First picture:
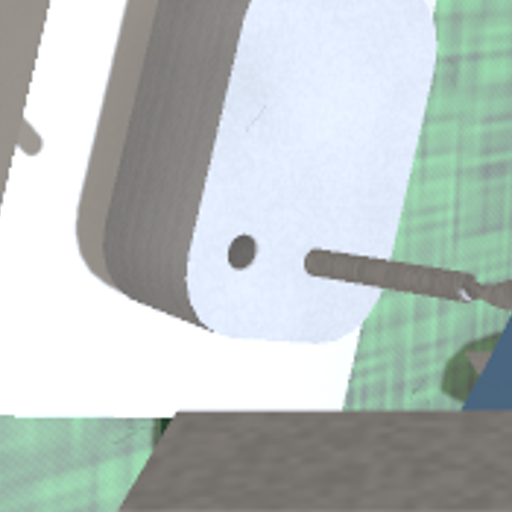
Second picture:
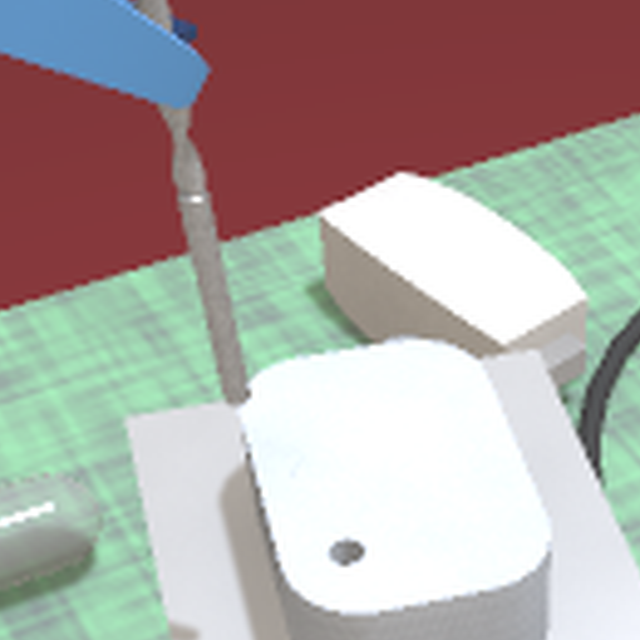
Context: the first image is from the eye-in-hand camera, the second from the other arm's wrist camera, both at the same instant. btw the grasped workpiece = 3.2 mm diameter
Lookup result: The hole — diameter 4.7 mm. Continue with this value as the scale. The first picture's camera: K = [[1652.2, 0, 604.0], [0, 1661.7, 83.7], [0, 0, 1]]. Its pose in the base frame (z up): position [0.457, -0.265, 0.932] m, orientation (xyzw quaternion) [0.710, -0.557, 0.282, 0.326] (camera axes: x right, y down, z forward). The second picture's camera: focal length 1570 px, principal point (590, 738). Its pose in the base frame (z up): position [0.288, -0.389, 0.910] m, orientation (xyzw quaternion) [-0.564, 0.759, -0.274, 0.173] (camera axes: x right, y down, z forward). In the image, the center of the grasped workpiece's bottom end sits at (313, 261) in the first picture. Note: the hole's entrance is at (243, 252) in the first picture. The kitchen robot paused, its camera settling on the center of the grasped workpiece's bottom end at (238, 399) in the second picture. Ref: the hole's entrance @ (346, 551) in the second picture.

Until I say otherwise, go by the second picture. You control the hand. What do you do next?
Swing the grasped workpiece's tail end 2.7 deg right and 5.9 deg to the near side, pivoting on its leading end. Shift the grasped workpiece 10.6 mm right and 2.2 mm to the near side. Then guide it straight in.
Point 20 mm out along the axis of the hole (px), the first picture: (343, 286)
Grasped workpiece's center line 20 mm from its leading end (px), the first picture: (430, 281)
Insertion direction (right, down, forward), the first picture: [-0.76, -0.15, 0.63]
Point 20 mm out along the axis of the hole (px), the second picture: (333, 433)
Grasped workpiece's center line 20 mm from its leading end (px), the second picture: (203, 244)
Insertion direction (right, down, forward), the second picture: [-0.05, 0.61, 0.79]
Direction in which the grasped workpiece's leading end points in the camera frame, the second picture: [0.02, 0.68, 0.73]
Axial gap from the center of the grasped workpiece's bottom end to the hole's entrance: 24.8 mm
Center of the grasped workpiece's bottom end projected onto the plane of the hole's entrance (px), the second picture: (263, 548)
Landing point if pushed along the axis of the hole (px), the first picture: (186, 219)
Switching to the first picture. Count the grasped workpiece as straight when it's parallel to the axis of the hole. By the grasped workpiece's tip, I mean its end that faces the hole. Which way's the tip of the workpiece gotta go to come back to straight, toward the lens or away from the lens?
Toward
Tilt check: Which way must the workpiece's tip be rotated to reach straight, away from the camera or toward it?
The tip must be rotated 3.0° toward the camera.
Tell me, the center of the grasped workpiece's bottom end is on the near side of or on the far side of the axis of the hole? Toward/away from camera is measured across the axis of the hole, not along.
Near side
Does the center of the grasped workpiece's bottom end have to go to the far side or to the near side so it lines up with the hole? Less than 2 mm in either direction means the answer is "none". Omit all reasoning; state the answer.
Far side
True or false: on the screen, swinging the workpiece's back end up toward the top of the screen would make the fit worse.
True
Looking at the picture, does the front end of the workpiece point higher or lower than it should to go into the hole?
lower
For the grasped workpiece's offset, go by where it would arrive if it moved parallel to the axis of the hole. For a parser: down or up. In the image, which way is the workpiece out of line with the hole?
up
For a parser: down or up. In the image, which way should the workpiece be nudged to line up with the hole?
down
